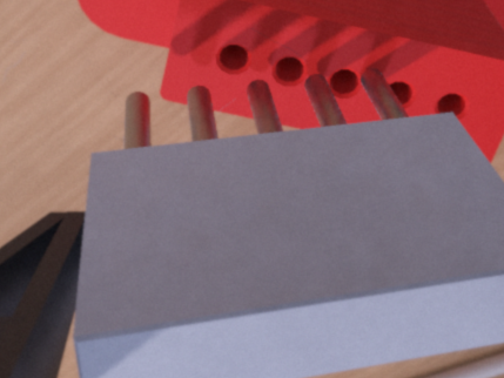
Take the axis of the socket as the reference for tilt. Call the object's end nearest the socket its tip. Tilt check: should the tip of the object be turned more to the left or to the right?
right
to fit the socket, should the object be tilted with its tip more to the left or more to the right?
right
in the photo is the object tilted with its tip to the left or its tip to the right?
left
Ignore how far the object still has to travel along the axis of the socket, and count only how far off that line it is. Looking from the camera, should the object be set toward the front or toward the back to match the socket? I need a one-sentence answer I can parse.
It should be set toward the back.
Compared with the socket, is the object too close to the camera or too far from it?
Too close
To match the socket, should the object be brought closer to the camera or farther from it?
Farther
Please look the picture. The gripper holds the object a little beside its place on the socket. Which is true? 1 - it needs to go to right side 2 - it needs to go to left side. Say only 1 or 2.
1
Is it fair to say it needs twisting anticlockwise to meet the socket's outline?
No
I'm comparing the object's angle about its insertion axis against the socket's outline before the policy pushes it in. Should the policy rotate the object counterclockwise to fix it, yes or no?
No.
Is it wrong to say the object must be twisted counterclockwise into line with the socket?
Yes
